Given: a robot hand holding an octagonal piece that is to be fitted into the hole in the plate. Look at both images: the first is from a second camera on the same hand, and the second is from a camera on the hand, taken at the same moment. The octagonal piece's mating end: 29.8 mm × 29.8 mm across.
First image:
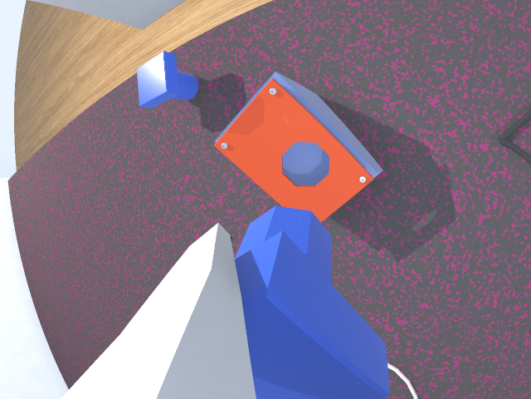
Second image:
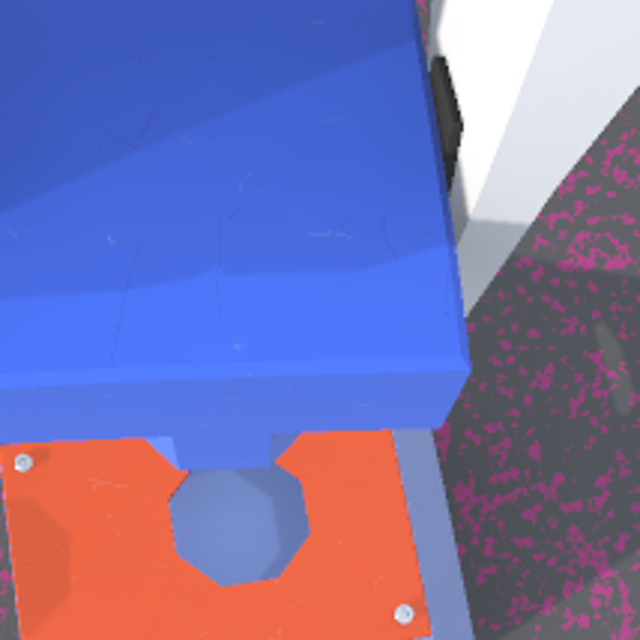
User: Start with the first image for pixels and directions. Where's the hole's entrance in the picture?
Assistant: x=305, y=165
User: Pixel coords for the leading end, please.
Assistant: x=289, y=241
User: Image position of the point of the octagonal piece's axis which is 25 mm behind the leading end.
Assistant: x=279, y=288
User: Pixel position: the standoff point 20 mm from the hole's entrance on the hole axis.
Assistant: x=303, y=177
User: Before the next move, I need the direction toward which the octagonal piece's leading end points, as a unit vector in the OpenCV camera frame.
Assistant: [0.19, -0.45, 0.87]
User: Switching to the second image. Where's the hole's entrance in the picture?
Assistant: x=239, y=516
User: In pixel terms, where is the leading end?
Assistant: x=221, y=371
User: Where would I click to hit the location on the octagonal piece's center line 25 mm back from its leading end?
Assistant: x=215, y=297
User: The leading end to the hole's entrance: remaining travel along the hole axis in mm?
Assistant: 86.1 mm
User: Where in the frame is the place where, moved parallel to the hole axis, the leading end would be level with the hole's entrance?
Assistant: x=231, y=512
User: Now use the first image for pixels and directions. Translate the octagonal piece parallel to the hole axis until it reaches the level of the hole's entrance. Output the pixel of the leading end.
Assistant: x=305, y=162
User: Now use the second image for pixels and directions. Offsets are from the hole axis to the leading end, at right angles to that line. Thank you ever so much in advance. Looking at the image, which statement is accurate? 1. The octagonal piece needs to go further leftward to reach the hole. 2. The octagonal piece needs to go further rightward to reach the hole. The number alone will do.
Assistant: 2
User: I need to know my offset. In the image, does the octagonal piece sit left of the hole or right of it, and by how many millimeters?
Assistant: Left of it, 1.8 mm
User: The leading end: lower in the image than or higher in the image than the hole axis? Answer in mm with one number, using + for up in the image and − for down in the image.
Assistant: +0.9
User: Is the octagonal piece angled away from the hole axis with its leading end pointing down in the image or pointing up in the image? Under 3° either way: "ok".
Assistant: ok
